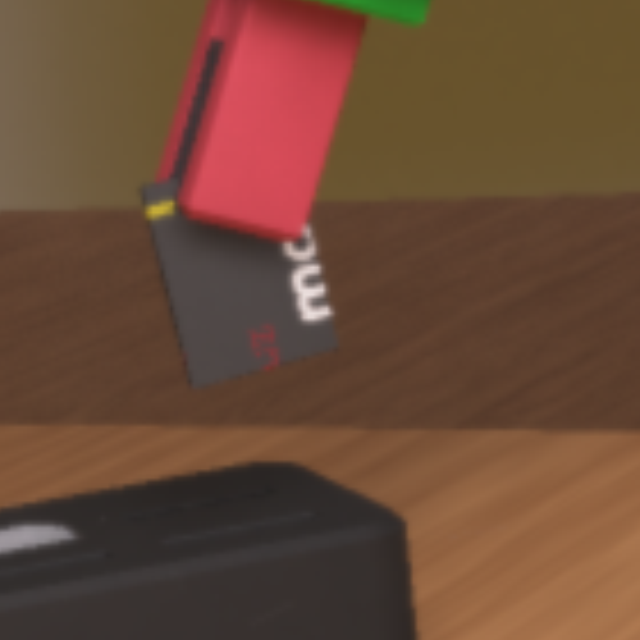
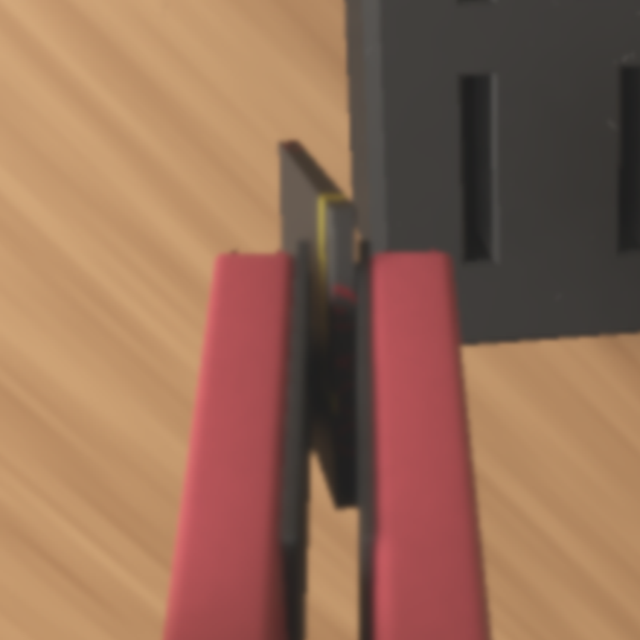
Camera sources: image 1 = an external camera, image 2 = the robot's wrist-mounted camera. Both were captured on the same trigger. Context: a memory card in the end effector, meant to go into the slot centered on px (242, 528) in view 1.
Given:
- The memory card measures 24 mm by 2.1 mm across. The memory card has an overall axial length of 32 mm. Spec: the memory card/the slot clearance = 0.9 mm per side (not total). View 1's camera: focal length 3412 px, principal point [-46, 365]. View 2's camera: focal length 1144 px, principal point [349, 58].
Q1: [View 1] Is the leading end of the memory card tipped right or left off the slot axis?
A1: Right
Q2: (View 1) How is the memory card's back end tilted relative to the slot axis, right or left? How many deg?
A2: 8 degrees left
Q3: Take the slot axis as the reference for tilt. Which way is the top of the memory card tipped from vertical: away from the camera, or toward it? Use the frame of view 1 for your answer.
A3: away
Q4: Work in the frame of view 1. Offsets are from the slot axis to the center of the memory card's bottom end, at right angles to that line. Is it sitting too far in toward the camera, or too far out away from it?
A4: Too far in toward the camera
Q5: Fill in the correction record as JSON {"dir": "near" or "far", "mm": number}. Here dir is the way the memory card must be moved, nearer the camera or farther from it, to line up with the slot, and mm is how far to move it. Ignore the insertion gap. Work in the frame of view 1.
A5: {"dir": "far", "mm": 25.2}
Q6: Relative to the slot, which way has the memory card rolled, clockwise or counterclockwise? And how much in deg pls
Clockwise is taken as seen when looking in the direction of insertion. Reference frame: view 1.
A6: 2 degrees clockwise
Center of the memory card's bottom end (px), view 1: [264, 368]
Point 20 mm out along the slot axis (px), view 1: [228, 408]
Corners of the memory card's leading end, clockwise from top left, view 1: [189, 389], [334, 347], [338, 348], [193, 390]
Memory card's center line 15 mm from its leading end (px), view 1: [240, 274]
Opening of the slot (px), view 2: [478, 171]
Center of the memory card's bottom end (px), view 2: [290, 253]
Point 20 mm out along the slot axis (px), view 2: [512, 223]
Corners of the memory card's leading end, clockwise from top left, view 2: [277, 140], [298, 139], [303, 364], [283, 366]
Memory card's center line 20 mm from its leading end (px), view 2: [321, 313]
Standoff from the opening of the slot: 30.9 mm
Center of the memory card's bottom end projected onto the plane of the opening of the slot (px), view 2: [283, 166]
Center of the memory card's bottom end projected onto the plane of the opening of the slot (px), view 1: [285, 563]
